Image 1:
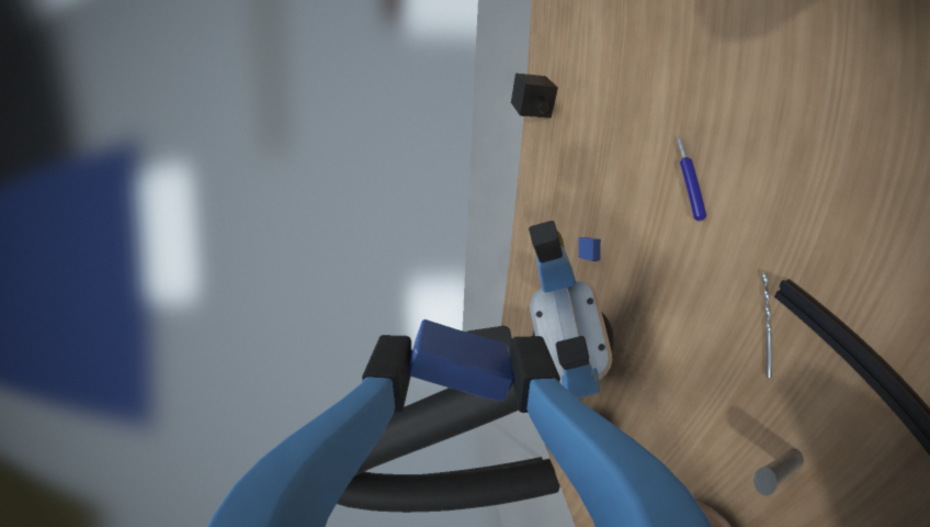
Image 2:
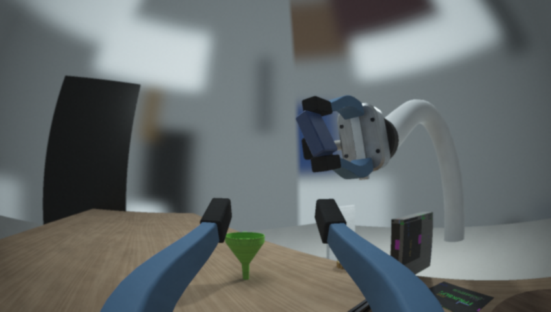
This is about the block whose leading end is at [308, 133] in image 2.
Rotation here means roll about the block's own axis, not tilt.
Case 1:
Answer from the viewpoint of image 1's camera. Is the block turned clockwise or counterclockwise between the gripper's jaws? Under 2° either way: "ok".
Clockwise
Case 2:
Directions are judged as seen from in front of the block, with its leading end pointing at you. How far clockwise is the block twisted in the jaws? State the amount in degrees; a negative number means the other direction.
-18.8
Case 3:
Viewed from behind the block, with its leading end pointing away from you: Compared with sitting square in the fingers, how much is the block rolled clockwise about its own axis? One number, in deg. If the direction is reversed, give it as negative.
+18.8
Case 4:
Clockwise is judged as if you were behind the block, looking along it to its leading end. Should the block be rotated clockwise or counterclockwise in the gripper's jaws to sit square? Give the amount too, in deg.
18.8° counterclockwise
